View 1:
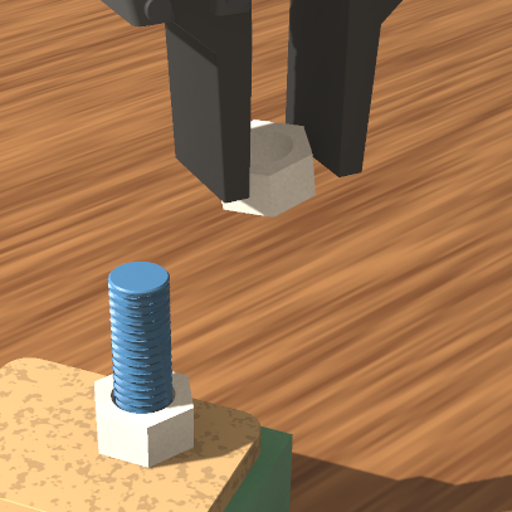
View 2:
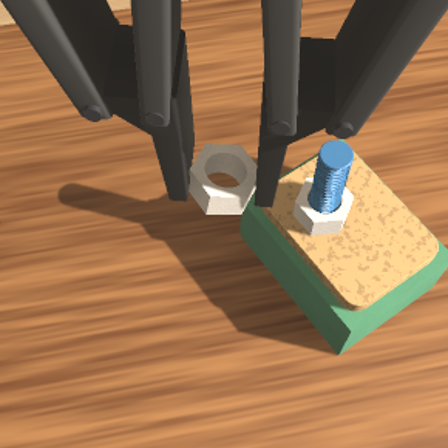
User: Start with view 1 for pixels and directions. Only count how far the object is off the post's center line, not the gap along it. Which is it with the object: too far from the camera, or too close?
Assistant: Too far from the camera, 32.4 mm.
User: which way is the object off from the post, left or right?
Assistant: right
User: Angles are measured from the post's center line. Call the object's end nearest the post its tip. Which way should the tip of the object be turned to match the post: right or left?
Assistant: Left
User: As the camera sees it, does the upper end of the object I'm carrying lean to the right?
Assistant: No
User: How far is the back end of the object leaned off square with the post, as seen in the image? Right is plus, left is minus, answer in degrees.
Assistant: -7°
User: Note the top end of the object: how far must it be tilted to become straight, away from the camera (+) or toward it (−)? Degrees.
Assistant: 6°
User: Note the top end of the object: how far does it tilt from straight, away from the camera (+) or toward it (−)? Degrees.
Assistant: -6°
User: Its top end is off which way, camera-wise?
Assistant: Toward the camera.
